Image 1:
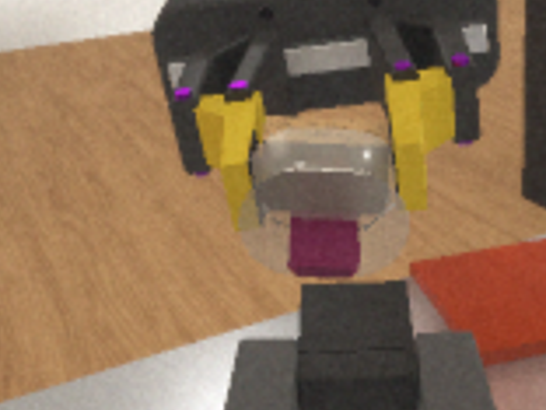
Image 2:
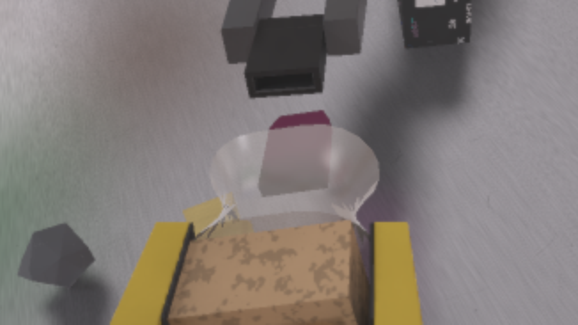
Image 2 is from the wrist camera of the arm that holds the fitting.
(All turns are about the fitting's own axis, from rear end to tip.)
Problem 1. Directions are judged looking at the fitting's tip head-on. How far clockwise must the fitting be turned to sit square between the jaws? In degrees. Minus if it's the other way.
-10

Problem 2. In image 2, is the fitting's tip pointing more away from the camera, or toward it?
away

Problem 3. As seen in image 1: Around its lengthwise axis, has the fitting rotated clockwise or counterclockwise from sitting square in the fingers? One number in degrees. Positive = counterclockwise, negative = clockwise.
-10

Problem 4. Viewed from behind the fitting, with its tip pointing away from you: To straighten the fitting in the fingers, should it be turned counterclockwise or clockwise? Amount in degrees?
clockwise, 10°
